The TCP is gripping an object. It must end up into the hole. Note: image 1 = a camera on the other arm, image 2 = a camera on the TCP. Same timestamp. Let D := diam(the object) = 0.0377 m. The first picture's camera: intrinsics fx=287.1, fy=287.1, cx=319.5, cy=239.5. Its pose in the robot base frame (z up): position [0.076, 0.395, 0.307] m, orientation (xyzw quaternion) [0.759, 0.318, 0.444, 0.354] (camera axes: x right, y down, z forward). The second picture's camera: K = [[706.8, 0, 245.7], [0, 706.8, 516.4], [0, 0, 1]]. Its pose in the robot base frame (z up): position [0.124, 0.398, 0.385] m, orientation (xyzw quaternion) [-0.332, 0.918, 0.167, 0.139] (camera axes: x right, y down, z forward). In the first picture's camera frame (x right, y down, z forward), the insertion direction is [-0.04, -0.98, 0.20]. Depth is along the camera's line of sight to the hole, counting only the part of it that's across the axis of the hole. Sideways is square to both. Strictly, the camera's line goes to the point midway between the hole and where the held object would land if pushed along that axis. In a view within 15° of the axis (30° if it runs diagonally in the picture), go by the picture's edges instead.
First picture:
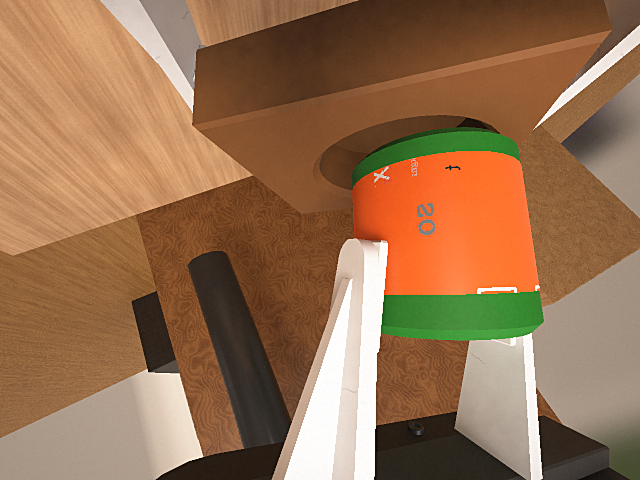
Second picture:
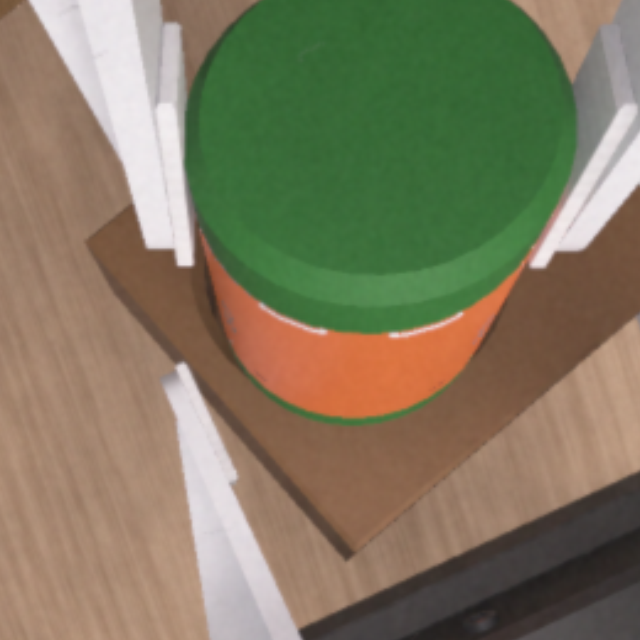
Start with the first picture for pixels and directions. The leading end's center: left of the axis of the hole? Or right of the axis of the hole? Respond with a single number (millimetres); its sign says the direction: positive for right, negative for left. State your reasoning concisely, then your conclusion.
Leading end at (426, 163), hole at (400, 169)
Gap along the axis ≈ 2.6 mm
Pushed straight in, it lands at (425, 154)
Its miss has a component of 27.1 px right
Scale that way ≈ 3.98 px/mm
Offset = 27.1 / 3.98 = 6.8 mm
Final answer: 6.8
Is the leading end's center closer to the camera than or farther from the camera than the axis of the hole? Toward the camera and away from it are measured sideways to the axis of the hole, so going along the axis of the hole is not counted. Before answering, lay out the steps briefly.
The first picture: leading end at (426, 163), hole at (400, 169)
The second picture: leading end at (350, 308), hole at (349, 255)
Let g be the gap along the axis, d the offset away from the first picture's camera, and s the offset to the right in the first picture
s ≈ 6.8 mm
In the first picture it looks -0.5 mm out along the axis: 0.92 g + 0.4 d - 0.02 s = -0.5
In the second picture it looks 1.4 mm across the axis (right is positive): -0.8 d - 0.6 s = 1.4
Solving: g = 2.6 mm, d = -6.8 mm
Final answer: closer
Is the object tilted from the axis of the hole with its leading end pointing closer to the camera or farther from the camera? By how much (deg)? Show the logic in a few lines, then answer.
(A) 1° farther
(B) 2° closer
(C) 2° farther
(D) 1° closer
If it were straight, the object would be seen about 66° from end-on
It's seen about 68° from end-on
Its tail end leans 68 - 66 = 2° farther from the camera, so its leading end points closer to the camera
Final answer: B
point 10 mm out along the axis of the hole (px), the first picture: (403, 203)
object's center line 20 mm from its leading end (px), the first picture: (434, 242)
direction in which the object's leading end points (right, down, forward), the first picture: [-0.03, -0.99, 0.15]
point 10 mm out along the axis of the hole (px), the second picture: (354, 219)
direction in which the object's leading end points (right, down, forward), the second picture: [0.08, 0.18, 0.98]
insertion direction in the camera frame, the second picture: [0.07, 0.14, 0.99]
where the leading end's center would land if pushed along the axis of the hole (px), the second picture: (349, 315)
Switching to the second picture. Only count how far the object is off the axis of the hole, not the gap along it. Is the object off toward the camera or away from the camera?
toward the camera
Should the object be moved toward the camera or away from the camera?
away from the camera
